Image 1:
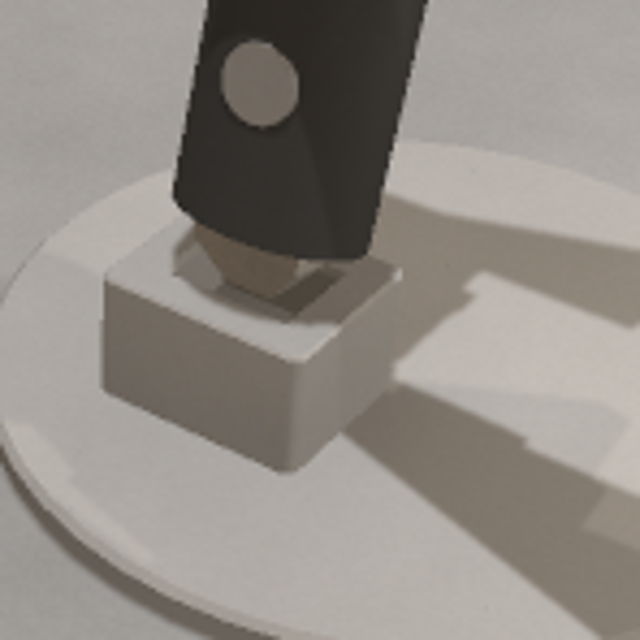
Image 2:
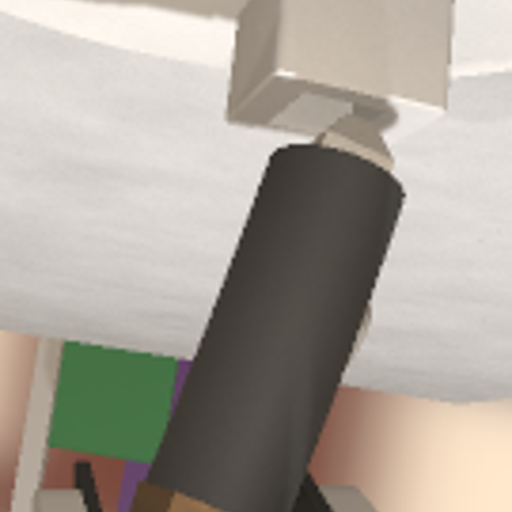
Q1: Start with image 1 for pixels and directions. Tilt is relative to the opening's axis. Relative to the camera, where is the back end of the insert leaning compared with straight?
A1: Away from the camera
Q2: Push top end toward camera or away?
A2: toward
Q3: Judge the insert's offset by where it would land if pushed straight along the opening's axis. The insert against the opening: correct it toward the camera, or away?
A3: away
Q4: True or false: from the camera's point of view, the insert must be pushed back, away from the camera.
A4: True
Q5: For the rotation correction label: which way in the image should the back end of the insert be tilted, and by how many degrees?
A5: Left, 7°
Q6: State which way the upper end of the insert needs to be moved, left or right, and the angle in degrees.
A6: Left, 7 degrees
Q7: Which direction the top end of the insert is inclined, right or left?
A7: It is inclined to the right.
